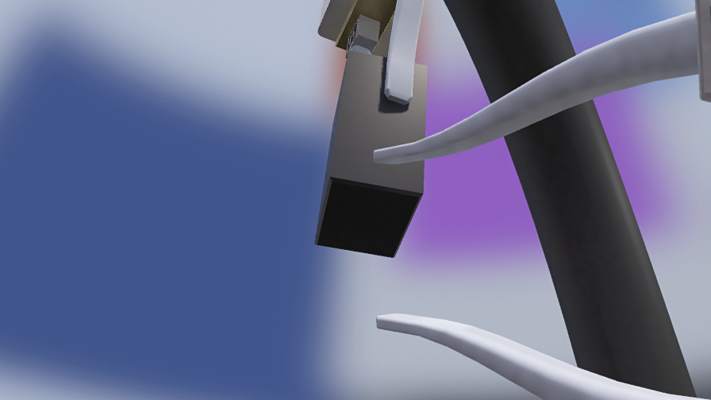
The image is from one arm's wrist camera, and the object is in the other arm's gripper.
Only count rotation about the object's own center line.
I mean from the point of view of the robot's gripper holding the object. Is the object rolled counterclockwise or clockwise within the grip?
Clockwise
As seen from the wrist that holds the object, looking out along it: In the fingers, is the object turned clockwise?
Yes
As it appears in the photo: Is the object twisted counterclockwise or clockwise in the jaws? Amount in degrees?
Counterclockwise, 11°
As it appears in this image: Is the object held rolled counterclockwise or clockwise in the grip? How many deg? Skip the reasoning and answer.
Counterclockwise, 11°
